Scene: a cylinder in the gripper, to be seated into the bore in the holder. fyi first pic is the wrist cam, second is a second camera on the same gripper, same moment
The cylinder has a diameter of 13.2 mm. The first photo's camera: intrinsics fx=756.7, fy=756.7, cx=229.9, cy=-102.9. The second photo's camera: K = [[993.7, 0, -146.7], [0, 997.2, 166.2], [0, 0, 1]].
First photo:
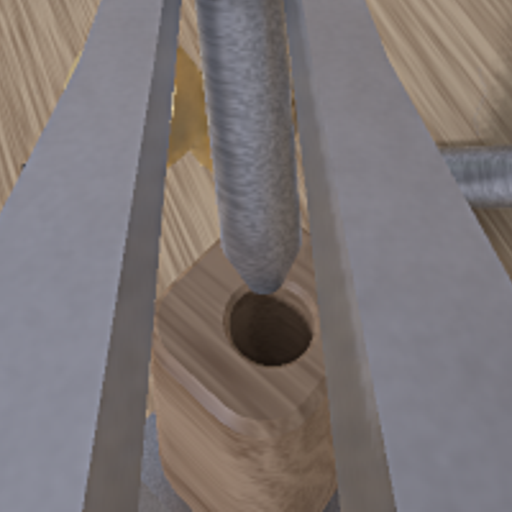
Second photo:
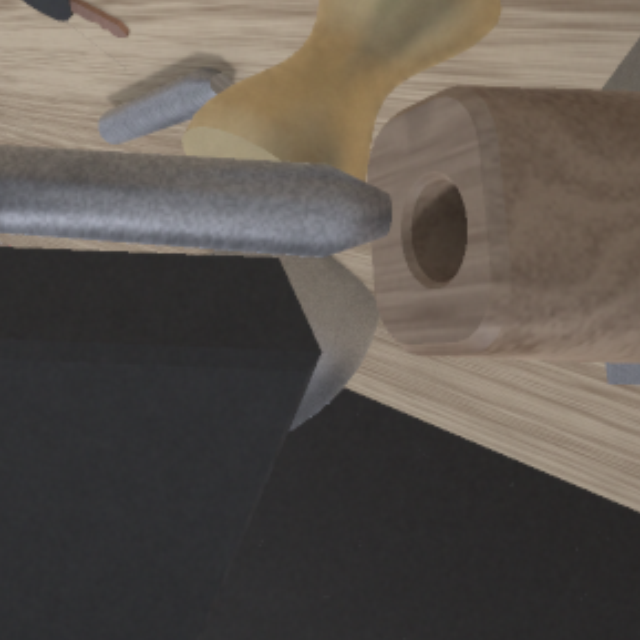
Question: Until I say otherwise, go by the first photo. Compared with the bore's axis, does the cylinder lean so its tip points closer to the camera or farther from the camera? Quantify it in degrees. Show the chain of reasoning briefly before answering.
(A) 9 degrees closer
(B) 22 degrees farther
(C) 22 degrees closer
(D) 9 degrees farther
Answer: If it were straight, the cylinder would be seen about 37° from end-on
It's seen about 46° from end-on
Its rear end leans 46 - 37 = 9° farther from the camera, so its tip points closer to the camera
Answer: A
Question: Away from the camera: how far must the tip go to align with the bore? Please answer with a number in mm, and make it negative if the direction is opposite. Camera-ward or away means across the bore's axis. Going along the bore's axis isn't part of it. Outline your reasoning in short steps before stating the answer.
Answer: The first photo: tip at (265, 279), bore at (271, 320)
The second photo: tip at (384, 214), bore at (432, 230)
Let g be the gap along the axis, d the offset away from the first photo's camera, and s the offset to the right in the first photo
s ≈ -1.1 mm
In the first photo it looks 5.9 mm out along the axis: 0.57 g + 0.82 d + 0.01 s = 5.9
In the second photo it looks 5.8 mm out along the axis: 0.87 g + 0.36 d - 0.33 s = 5.8
Solving: g = 4.6 mm, d = 4.0 mm
Answer: -4.0
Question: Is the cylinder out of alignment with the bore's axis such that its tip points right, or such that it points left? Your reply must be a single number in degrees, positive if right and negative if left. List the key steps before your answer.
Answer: Tip at (265, 279)
30 mm back along its center line: (250, 123)
If it were straight, that would be at (266, 143)
The difference has a component of 16.8 px left
At about 6.58 px/mm, that's 16.8 / 6.58 = 2.6 mm
Its rear end leans asin(2.6 / 30) = 5° that way, so its tip points right
Answer: 5
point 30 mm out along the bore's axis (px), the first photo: (273, 187)
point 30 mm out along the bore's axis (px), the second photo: (210, 222)
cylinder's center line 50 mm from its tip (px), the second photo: (22, 190)
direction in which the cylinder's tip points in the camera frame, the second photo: [0.98, 0.06, -0.19]
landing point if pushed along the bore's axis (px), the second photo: (417, 215)
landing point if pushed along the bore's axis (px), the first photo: (265, 297)
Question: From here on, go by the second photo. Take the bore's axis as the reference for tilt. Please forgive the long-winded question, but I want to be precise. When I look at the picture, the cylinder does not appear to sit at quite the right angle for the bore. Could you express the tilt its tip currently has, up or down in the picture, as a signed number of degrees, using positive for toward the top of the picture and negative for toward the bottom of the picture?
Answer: -2°
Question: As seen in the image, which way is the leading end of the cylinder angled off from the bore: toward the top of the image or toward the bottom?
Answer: bottom
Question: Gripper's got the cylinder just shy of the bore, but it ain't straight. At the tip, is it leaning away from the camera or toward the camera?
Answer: Toward
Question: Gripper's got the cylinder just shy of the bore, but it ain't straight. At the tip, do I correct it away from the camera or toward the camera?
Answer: Away
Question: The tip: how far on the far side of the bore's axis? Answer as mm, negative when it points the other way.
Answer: 3.8
